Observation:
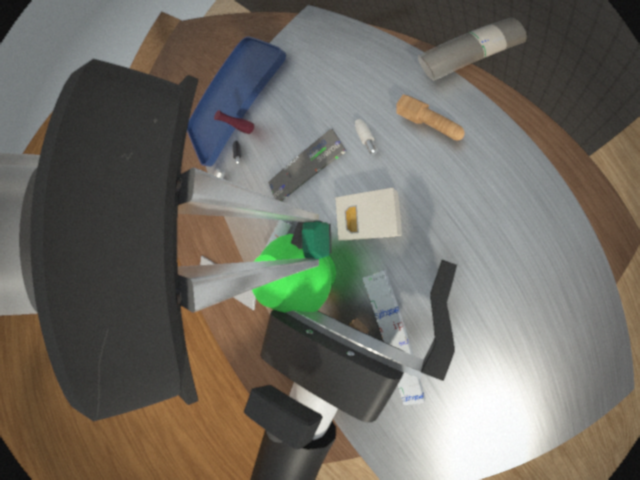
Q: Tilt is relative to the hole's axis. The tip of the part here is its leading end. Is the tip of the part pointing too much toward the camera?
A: No

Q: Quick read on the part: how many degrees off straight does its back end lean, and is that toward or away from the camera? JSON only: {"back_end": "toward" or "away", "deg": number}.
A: {"back_end": "toward", "deg": 10}

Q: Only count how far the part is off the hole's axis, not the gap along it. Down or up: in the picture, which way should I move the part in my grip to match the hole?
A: up

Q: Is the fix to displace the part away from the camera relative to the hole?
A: No

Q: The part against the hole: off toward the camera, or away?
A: away

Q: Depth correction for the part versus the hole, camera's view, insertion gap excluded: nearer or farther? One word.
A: nearer

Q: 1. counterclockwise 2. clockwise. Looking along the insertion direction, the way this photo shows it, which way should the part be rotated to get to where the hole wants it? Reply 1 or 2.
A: 1

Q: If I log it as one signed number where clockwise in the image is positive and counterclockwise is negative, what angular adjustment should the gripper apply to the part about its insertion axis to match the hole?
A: -4°

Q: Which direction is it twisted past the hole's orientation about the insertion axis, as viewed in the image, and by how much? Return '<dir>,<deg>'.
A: clockwise,4
